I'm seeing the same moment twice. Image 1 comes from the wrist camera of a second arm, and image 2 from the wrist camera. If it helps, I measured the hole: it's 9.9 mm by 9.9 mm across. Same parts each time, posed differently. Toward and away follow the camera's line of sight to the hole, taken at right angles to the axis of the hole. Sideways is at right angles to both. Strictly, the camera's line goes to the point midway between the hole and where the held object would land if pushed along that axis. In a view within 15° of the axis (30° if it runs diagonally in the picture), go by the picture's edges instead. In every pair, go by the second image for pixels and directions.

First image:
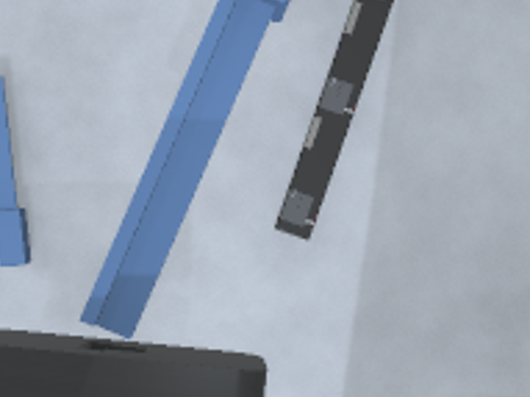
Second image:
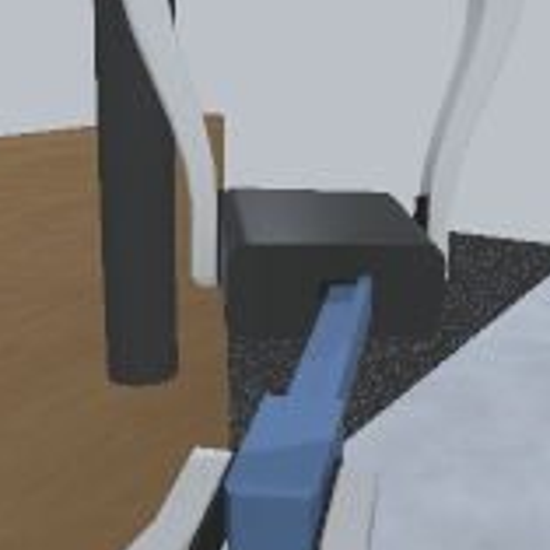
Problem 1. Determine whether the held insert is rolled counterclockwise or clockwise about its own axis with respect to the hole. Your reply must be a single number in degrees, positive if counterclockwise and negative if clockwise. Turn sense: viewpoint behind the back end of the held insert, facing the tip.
4
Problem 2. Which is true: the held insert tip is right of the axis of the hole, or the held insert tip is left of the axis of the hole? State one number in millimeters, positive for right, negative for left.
1.6
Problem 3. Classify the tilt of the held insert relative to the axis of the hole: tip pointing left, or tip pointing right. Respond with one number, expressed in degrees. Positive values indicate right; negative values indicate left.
16
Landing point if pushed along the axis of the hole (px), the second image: [349, 288]

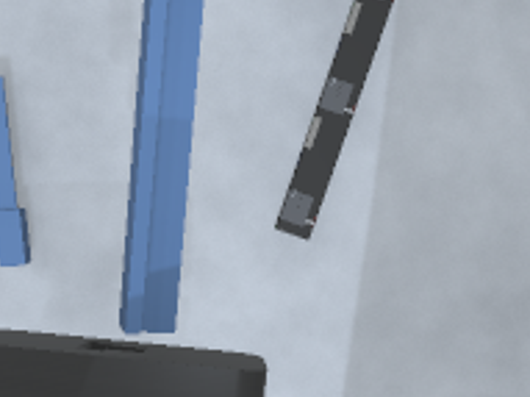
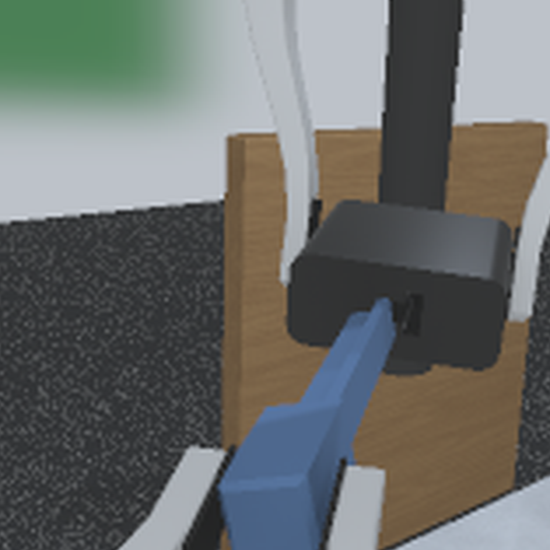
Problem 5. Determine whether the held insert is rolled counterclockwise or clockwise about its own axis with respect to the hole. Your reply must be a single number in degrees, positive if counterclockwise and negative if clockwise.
16
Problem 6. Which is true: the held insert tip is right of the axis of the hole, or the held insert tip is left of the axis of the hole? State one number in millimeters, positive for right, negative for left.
-4.8
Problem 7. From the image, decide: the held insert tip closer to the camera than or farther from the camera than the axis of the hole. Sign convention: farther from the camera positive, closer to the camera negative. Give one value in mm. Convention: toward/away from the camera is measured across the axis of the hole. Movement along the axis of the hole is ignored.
2.1
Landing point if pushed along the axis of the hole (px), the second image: [375, 313]

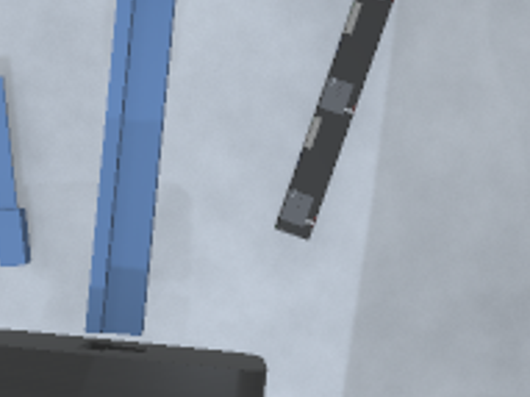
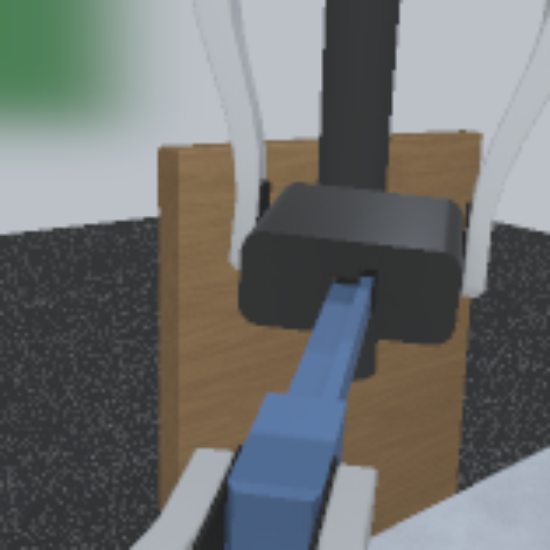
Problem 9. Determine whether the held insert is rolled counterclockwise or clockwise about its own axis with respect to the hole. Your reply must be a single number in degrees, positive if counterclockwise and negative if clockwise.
0
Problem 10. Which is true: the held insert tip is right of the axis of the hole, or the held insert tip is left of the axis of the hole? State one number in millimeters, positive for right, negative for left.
0.0
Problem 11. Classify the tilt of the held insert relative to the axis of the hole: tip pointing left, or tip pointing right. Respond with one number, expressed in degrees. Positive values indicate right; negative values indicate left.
0
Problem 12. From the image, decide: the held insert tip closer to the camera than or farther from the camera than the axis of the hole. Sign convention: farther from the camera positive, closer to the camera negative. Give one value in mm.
0.0
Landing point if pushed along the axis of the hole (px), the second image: [353, 289]

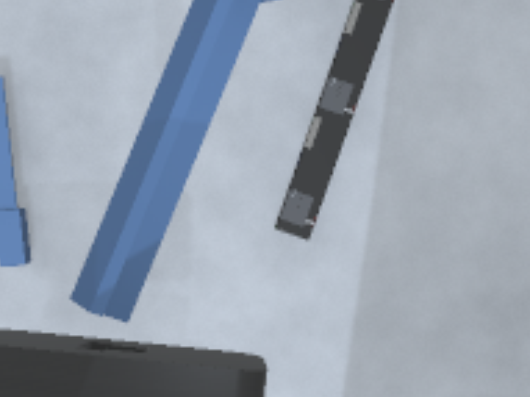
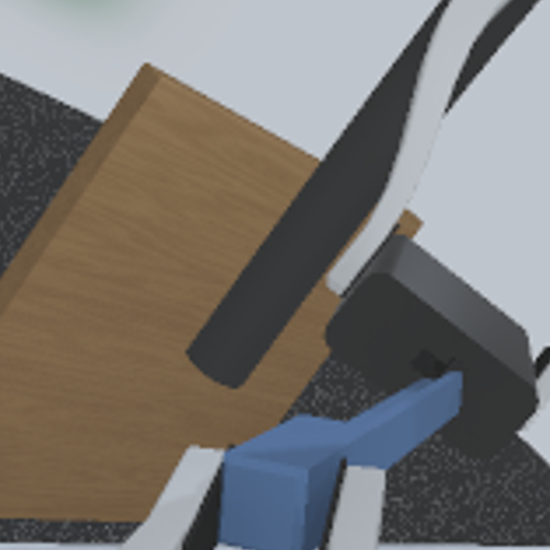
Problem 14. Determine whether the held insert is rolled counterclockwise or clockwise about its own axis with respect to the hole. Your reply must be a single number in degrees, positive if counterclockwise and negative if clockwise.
35
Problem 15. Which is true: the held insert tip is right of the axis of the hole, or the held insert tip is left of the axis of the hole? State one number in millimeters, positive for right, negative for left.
2.0
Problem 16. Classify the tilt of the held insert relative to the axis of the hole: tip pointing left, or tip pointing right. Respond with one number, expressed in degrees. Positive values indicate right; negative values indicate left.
15
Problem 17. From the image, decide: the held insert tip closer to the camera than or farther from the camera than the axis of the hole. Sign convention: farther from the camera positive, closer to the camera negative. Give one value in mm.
2.0
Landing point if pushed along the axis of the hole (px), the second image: [442, 380]

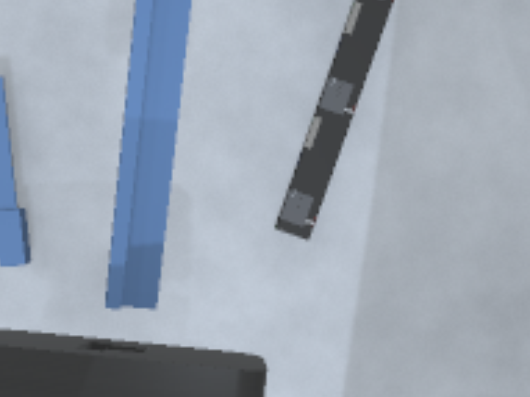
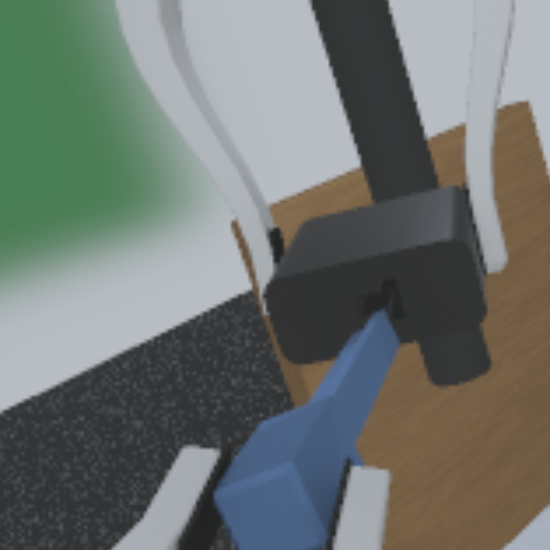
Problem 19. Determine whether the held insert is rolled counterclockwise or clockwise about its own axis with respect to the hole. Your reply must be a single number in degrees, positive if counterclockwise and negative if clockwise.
10
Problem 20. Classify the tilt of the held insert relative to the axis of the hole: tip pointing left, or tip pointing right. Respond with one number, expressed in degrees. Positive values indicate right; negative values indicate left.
5
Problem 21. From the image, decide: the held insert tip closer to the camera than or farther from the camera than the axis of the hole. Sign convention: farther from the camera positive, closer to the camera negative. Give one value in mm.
4.4
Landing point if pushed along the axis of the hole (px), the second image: [377, 321]
